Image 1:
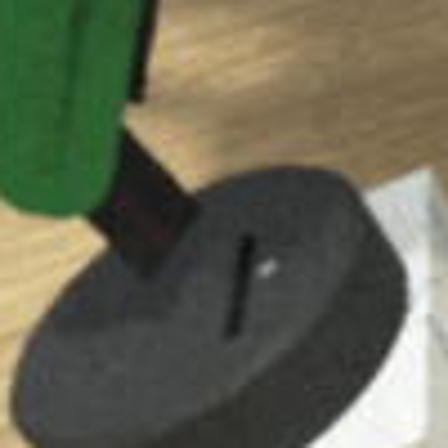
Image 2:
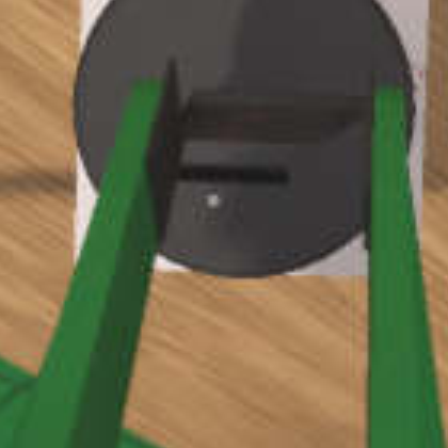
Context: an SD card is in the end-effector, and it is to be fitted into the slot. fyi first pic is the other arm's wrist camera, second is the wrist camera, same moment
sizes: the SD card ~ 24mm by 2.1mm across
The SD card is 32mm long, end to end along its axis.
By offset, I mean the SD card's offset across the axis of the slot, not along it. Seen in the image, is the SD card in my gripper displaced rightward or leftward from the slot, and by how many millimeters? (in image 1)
Leftward, 4 mm
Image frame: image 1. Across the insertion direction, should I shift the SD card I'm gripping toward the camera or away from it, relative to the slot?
I should shift it toward the camera.
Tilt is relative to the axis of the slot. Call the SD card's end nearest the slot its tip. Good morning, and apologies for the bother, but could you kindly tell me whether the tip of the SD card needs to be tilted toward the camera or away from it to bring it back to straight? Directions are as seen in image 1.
Away
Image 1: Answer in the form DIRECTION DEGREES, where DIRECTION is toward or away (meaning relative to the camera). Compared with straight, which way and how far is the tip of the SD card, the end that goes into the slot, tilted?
toward 20
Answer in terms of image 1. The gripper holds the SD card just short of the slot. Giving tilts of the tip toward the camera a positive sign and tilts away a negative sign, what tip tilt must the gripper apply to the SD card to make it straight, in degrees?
-20°
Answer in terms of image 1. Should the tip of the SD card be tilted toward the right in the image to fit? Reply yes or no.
no
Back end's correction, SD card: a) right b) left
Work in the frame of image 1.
a
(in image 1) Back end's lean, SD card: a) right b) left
b
